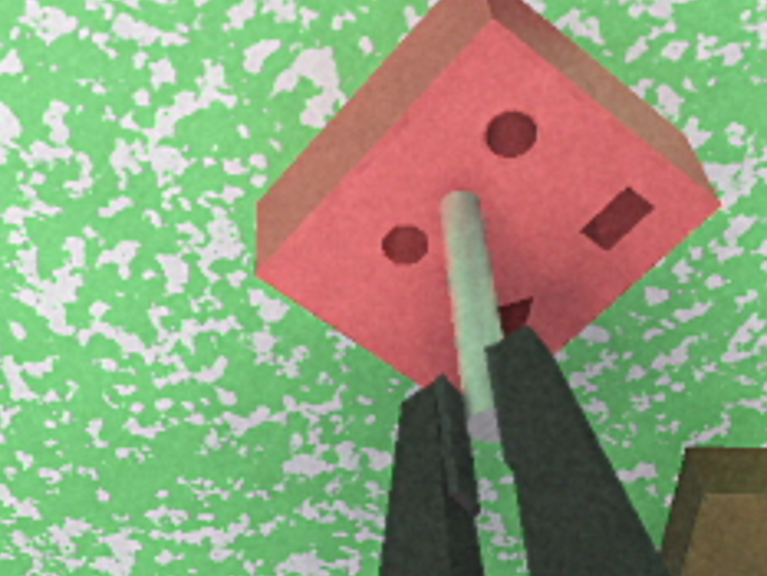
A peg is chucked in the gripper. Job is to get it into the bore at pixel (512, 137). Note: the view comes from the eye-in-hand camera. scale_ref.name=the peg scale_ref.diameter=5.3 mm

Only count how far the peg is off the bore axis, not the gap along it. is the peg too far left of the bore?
yes
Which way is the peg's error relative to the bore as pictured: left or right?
Left
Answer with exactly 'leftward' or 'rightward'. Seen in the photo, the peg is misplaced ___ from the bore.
leftward
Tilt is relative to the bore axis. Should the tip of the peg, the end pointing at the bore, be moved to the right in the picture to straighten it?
No
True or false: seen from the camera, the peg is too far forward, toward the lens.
False
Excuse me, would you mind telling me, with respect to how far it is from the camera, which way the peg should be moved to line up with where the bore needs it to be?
Nearer the camera
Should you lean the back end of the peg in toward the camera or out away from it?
toward
